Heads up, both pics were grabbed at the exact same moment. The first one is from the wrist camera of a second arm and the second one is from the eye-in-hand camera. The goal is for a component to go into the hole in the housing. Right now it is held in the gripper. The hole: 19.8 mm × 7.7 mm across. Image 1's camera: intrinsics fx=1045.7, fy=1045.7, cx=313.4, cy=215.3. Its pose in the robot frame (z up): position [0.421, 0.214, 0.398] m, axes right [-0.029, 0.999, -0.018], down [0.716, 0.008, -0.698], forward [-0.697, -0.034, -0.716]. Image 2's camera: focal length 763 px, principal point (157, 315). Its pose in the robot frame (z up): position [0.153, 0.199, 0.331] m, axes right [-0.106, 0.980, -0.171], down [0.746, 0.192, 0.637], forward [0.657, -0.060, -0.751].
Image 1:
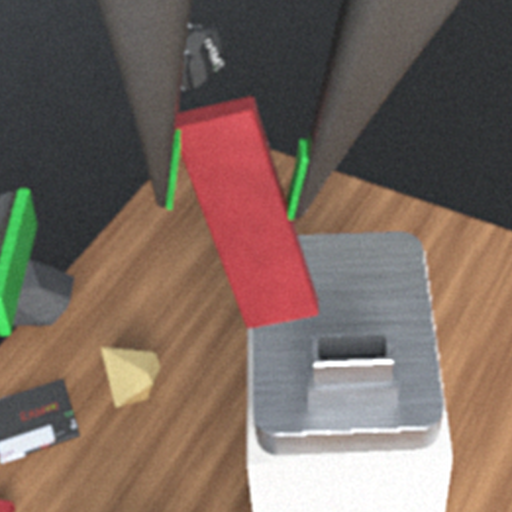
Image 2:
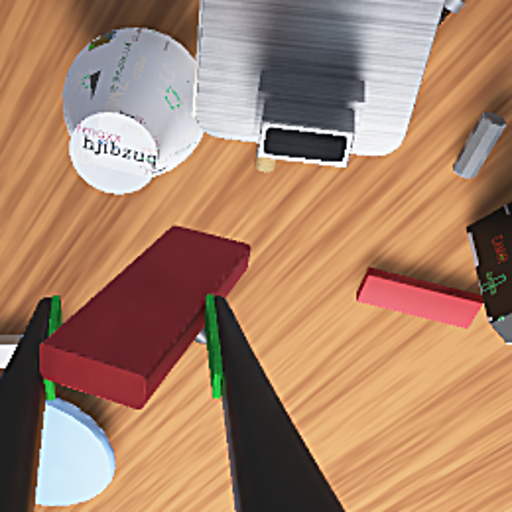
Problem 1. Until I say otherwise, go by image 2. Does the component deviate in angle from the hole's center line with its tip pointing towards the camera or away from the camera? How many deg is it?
Away, 17°

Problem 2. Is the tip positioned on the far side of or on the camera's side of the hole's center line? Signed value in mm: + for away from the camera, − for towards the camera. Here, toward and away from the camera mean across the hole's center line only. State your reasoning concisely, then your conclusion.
Image 2: tip at (209, 248), hole at (304, 145)
Image 1: tip at (282, 314), hole at (352, 347)
Let g be the gap along the axis, d the offset away from image 2's camera, and s the offset to the right in image 2
s ≈ -18.8 mm
In image 2 it looks 23.3 mm out along the axis: 0.52 g + 0.85 d + 0.08 s = 23.3
In image 1 it looks 8.0 mm out along the axis: 0.54 g - 0.84 d + 0.07 s = 8.0
Solving: g = 32.1 mm, d = 9.5 mm
Final answer: 9.5

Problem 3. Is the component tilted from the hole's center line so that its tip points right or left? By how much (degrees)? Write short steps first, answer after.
Tip at (209, 248)
50 mm back along its center line: (116, 348)
If it were straight, that would be at (173, 423)
The difference has a component of 62.4 px left
At about 5.65 px/mm, that's 62.4 / 5.65 = 11.0 mm
Its back end leans asin(11.0 / 50) = 13° that way, so its tip points right
Final answer: Right, 13°

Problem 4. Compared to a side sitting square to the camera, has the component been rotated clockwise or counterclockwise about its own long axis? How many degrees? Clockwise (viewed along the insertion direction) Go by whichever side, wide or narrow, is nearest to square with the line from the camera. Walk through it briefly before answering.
Across its tip, its midline runs from (169, 237) to (249, 258)
Square to the camera, that would run from (177, 219) to (240, 276)
So it's rolled about 31° counterclockwise
Final answer: Counterclockwise, 31°
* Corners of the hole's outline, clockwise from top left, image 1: (317, 337), (385, 335), (388, 358), (318, 360)
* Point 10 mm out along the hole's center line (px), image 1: (352, 328)
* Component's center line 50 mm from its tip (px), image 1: (225, 149)
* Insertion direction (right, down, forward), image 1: [0.02, 0.64, 0.77]
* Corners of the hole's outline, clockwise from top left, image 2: (266, 126), (349, 136), (342, 163), (262, 153)
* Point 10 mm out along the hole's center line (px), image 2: (303, 168)
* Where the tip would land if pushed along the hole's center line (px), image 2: (224, 168)
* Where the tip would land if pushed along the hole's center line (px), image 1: (287, 379)

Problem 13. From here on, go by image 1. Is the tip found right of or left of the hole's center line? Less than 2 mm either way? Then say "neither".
Left

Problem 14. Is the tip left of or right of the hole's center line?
Left
